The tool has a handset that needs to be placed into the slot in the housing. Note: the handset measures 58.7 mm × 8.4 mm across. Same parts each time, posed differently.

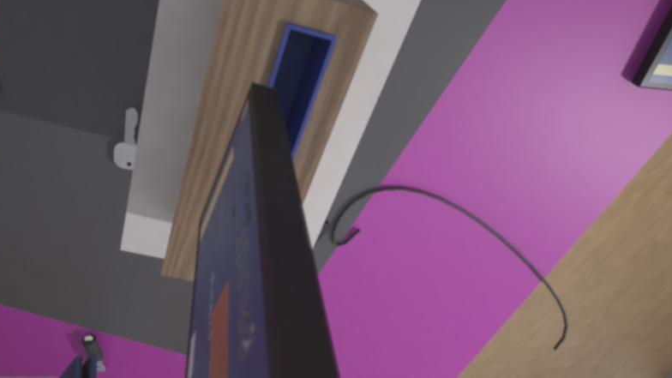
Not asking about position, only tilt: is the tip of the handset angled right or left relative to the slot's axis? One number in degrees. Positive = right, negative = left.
-3

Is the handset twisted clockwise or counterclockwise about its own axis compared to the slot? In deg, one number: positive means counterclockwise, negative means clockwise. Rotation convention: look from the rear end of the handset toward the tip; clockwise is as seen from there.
-5

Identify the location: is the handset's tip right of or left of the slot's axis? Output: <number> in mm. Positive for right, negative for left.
-16.6

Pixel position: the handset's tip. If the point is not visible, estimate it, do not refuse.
[234, 158]

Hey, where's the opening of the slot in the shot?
[282, 122]

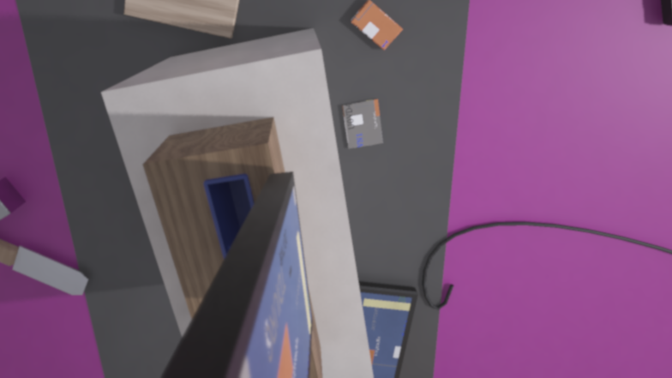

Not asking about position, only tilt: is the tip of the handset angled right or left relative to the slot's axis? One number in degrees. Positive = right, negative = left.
5

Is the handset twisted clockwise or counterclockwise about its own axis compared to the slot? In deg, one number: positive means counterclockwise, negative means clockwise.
-3

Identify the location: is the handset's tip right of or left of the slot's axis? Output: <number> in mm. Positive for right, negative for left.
18.1

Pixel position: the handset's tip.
[292, 247]

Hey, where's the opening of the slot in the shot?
[244, 254]

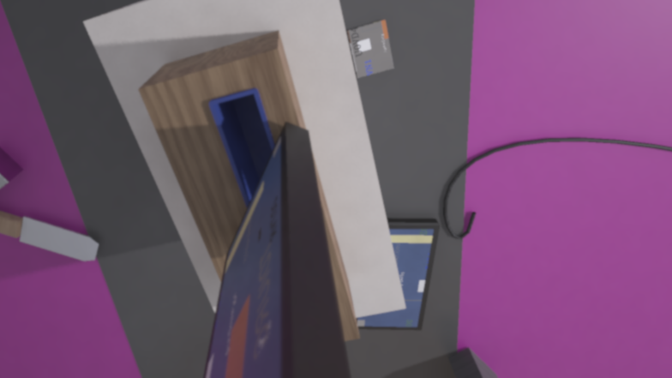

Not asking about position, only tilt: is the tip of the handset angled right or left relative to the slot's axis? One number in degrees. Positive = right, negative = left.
0

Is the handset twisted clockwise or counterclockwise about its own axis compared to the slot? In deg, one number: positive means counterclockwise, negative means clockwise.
-38

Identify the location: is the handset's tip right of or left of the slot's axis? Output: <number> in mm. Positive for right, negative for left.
1.6

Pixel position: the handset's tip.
[264, 194]

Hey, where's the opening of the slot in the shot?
[261, 181]
